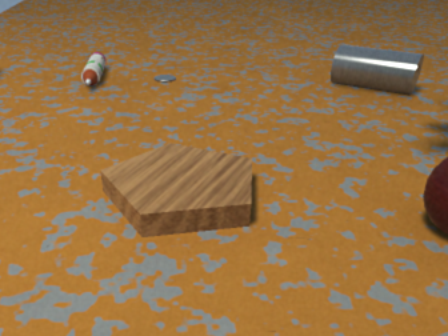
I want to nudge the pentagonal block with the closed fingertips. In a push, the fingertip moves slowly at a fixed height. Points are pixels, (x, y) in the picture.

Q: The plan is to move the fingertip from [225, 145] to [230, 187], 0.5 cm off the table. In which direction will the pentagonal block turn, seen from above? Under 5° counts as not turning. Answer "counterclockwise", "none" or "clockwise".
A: clockwise
